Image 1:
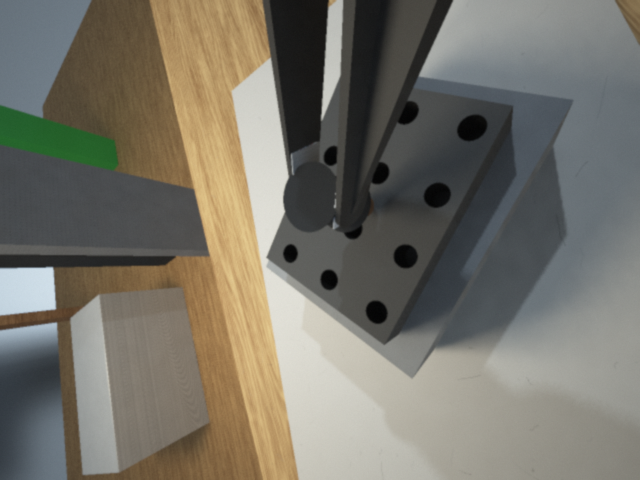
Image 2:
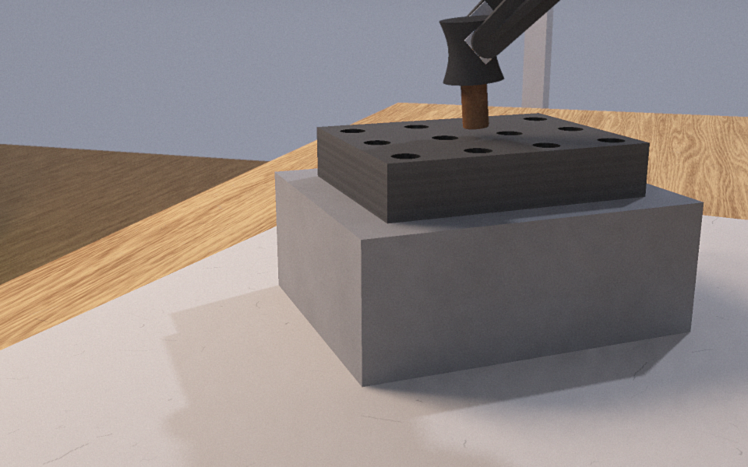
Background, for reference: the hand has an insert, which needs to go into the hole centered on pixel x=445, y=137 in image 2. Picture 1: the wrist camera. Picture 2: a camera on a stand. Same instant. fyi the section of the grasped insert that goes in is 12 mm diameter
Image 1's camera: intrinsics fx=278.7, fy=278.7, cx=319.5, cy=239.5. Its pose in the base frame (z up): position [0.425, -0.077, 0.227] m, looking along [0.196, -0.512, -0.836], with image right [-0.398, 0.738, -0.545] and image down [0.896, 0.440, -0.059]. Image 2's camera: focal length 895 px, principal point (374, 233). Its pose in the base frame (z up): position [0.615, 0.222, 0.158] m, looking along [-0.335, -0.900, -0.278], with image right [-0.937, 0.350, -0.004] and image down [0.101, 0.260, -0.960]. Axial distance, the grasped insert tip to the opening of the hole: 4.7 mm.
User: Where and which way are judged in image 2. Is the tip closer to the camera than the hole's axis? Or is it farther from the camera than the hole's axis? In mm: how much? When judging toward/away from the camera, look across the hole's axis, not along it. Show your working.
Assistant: Image 2: tip at (475, 126), hole at (445, 137)
Image 1: tip at (364, 206), hole at (352, 228)
Let g be the gap along the axis, d the offset away from image 2's camera, and s the offset to the right in image 2
s ≈ 13.9 mm
In image 2 it looks 5.2 mm out along the axis: 0.98 g + 0.17 d = 5.2
In image 1 it looks -13.0 mm across the axis (down is positive): -0.65 d - 0.76 s = -13.0
Solving: g = 4.7 mm, d = 3.7 mm
So: farther, 3.7 mm

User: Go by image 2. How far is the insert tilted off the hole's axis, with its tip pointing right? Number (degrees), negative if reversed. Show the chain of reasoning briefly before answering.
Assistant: Tip at (475, 126)
30 mm back along its center line: (472, 61)
If it were straight, that would be at (477, 60)
The difference has a component of 5.4 px left
At about 2.24 px/mm, that's 5.4 / 2.24 = 2.4 mm
Its tail end leans asin(2.4 / 30) = 5° that way, so its tip points right
So: 5

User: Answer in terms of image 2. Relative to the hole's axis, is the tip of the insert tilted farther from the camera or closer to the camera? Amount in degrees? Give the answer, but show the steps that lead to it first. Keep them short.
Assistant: If it were straight, the insert would be seen about 81° from end-on
It's seen about 78° from end-on
Its tail end leans 81 - 78 = 3° closer to the camera, so its tip points farther from the camera
So: farther, 3 deg
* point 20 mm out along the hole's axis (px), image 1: (335, 225)
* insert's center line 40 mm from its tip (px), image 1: (321, 199)
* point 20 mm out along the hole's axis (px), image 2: (445, 94)
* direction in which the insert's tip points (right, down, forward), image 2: [0.09, 0.95, 0.31]
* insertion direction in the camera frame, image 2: [0.00, 0.96, 0.28]
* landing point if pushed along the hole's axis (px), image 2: (475, 136)
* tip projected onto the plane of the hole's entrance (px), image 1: (367, 207)

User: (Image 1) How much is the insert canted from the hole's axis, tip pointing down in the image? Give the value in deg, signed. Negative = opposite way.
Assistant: -5
